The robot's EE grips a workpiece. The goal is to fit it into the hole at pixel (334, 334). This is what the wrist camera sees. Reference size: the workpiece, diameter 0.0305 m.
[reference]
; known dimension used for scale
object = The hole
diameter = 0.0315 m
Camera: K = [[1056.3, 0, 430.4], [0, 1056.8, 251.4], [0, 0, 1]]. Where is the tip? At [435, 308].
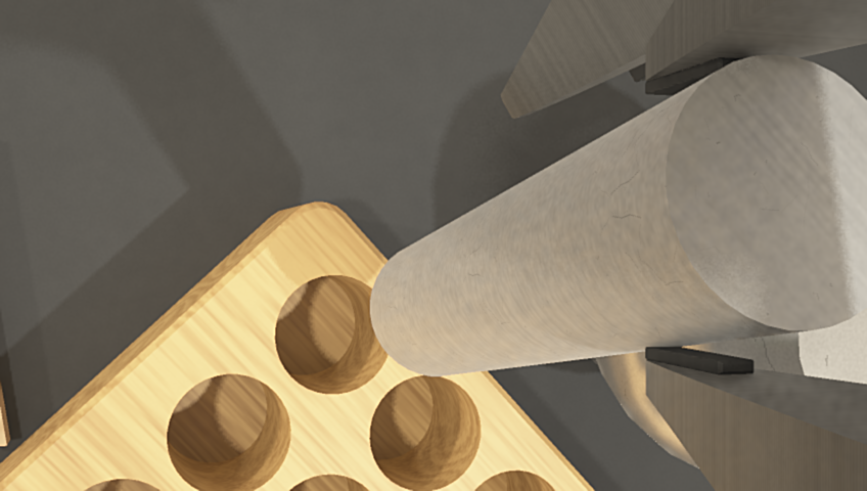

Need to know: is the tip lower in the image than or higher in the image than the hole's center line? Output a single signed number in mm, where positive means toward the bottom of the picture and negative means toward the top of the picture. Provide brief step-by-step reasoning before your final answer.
Tip at [435, 308], hole at [334, 334]
Gap along the axis ≈ 45.1 mm
Pushed straight in, it lands at [386, 299]
Its miss has a component of 33.9 px toward the top of the picture
Scale that way ≈ 3.77 px/mm
Offset = 33.9 / 3.77 = 9.0 mm
=> -9.0
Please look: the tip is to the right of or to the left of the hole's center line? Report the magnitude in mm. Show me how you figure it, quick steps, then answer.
Tip at [435, 308], hole at [334, 334]
Gap along the axis ≈ 45.1 mm
Pushed straight in, it lands at [386, 299]
Its miss has a component of 52.0 px to the right
Scale that way ≈ 3.68 px/mm
Offset = 52.0 / 3.68 = 14.1 mm
=> 14.1 mm right
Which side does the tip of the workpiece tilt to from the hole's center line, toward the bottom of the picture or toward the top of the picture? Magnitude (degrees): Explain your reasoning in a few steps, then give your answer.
Tip at [435, 308]
50 mm back along its center line: [516, 281]
If it were straight, that would be at [515, 322]
The difference has a component of 40.9 px toward the top of the picture
At about 5.52 px/mm, that's 40.9 / 5.52 = 7.4 mm
Its tail end leans asin(7.4 / 50) = 9° that way, so its tip points toward the bottom of the picture
=> 9 deg down
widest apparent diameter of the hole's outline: 120 px
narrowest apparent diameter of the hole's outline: 116 px
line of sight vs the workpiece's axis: 18 deg
